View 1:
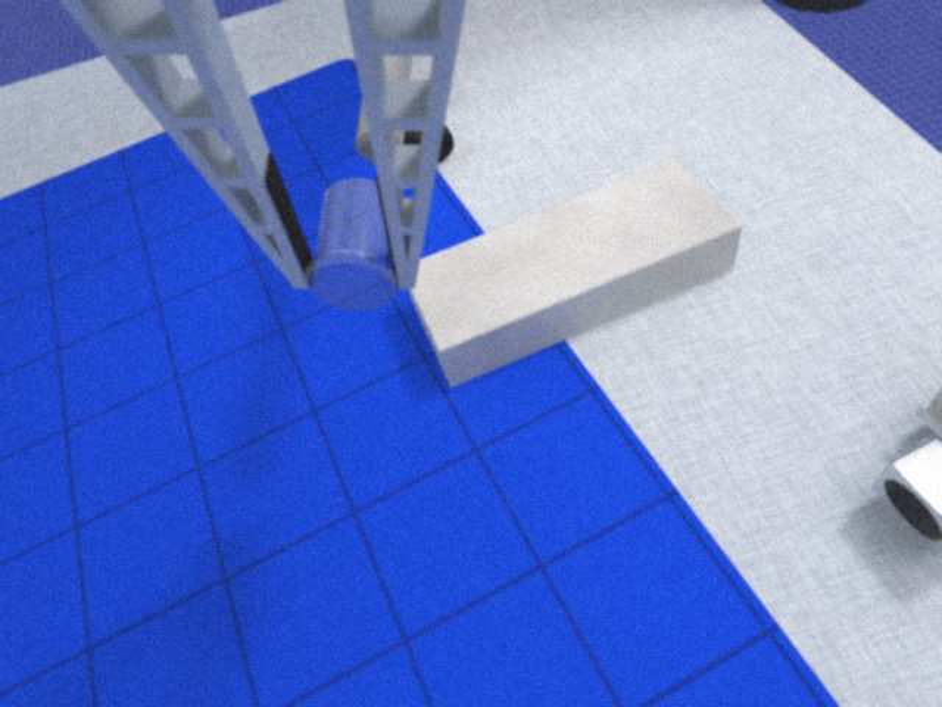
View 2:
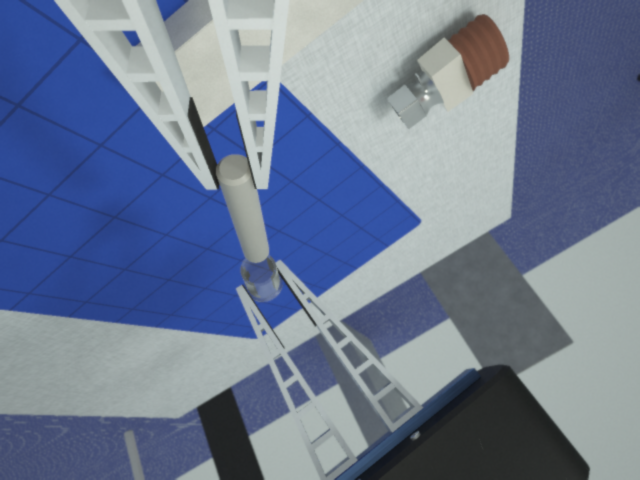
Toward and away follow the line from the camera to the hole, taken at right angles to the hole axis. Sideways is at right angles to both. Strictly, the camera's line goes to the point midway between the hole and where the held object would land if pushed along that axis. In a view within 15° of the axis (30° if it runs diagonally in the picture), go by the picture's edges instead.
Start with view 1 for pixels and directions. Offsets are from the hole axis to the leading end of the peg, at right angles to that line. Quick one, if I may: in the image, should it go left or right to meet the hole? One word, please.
left
